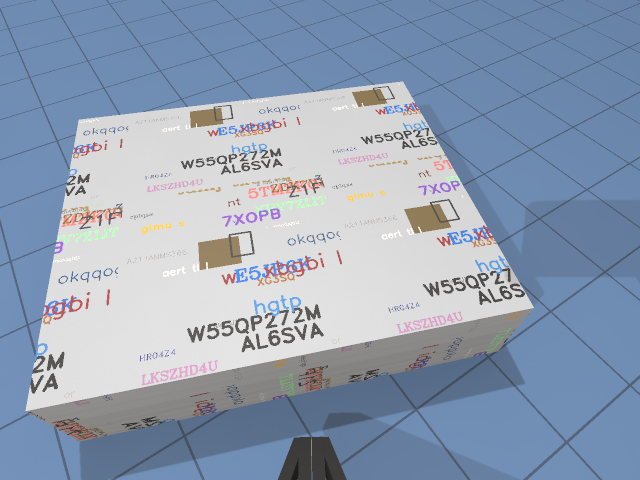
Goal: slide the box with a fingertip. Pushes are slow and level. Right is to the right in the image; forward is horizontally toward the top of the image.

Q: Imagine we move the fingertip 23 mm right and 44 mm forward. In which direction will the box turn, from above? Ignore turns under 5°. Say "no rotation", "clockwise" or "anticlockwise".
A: anticlockwise

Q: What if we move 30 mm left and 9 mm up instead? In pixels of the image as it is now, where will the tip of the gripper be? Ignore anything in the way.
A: [187, 433]

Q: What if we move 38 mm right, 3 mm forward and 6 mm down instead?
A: [447, 436]
